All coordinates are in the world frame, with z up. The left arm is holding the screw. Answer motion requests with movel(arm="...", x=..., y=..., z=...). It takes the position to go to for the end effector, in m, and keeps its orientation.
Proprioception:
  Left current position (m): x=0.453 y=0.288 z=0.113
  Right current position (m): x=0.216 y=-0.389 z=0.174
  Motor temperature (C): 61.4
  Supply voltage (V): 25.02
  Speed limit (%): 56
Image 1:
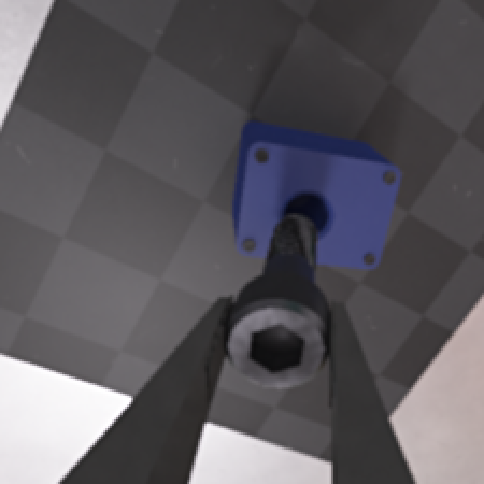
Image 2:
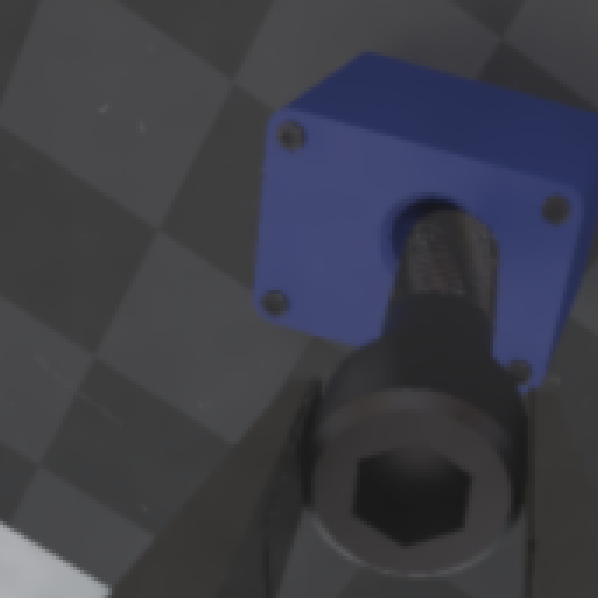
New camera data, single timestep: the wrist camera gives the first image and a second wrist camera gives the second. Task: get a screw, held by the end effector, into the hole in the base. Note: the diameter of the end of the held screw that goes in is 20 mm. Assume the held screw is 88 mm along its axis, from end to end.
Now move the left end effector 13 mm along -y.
movel(arm="left", x=0.453, y=0.275, z=0.113)
